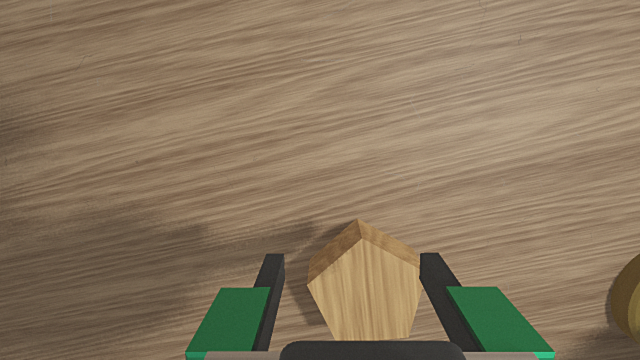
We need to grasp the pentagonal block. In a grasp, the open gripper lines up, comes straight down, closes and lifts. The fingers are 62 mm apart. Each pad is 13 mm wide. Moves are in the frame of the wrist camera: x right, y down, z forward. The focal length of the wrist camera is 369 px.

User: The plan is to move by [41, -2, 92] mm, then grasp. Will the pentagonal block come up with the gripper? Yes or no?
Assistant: No

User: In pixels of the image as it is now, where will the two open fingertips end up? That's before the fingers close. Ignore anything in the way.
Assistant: [354, 232] and [441, 231]

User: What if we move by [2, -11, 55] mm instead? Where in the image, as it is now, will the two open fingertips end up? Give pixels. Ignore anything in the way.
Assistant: [296, 226] and [397, 225]

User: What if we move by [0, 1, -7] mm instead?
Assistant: [283, 272] and [423, 271]

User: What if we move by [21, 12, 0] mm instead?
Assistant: [329, 292] and [464, 292]

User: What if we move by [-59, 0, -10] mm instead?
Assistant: [145, 271] and [288, 271]
